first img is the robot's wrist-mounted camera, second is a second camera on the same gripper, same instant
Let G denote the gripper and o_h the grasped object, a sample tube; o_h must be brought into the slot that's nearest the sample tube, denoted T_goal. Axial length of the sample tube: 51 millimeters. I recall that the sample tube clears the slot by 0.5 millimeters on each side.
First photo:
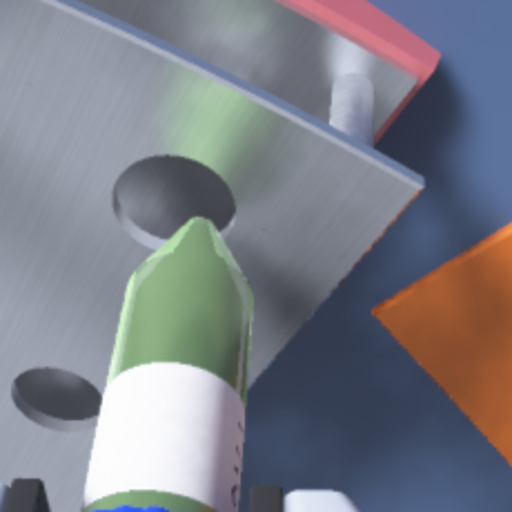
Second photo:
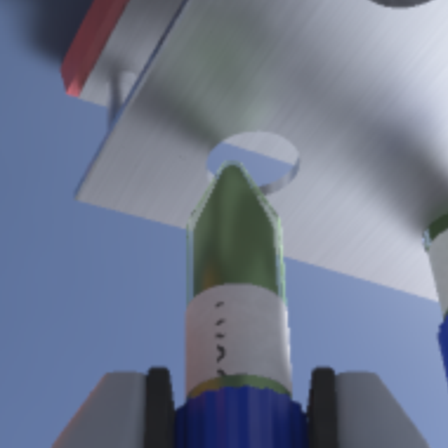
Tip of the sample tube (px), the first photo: (200, 228)
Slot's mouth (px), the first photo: (173, 206)
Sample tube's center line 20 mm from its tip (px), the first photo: (179, 370)
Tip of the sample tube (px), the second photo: (231, 167)
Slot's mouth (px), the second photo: (253, 165)
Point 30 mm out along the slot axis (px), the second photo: (275, 344)
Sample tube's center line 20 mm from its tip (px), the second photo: (235, 283)
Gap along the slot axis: 2 mm
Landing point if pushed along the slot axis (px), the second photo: (231, 159)
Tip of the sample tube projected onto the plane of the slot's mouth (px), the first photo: (202, 219)
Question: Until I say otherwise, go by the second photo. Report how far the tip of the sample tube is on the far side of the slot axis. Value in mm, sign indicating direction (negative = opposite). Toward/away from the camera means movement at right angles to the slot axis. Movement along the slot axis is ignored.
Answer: -2
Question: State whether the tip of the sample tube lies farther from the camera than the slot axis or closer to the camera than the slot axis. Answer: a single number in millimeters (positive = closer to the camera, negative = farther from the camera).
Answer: 2
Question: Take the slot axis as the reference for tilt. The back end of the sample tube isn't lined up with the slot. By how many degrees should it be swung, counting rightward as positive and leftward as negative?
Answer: +3°
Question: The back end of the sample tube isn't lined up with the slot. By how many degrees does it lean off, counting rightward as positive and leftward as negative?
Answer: -3°
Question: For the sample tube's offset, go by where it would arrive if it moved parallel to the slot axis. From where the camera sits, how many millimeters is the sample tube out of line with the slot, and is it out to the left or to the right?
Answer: 3 mm, to the left
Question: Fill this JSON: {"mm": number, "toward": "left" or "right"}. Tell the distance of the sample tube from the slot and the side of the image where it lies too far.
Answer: {"mm": 3, "toward": "left"}
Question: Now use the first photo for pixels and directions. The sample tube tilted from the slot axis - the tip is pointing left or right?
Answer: Left
